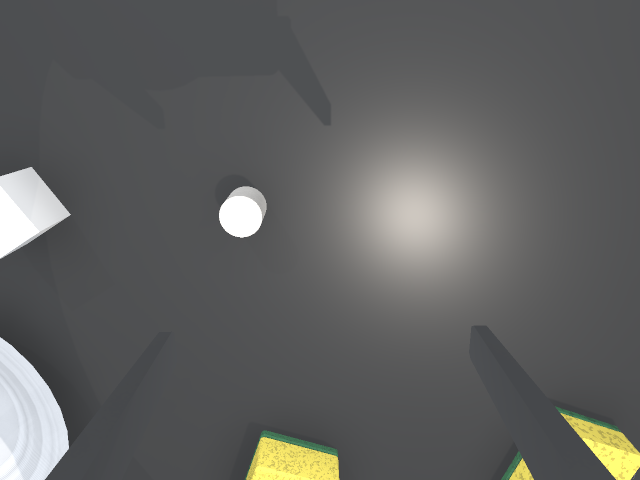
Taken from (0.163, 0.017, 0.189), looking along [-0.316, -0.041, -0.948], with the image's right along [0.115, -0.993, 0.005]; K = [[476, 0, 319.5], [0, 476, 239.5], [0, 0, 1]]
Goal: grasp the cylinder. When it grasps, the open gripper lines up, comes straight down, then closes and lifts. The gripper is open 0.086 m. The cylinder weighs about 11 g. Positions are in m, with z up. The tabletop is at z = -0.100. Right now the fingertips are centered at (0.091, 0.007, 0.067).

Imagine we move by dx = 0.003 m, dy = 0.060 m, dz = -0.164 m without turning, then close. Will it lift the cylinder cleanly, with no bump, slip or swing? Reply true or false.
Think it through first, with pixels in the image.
Open fingertips: (153, 190) and (293, 187)
Their height above the table: 0.003 m
Way in: clear.
The fingers overlap it by 0.022 m from their tips.
They only catch its edge, so the first finger pushes it aside.
Answer: false
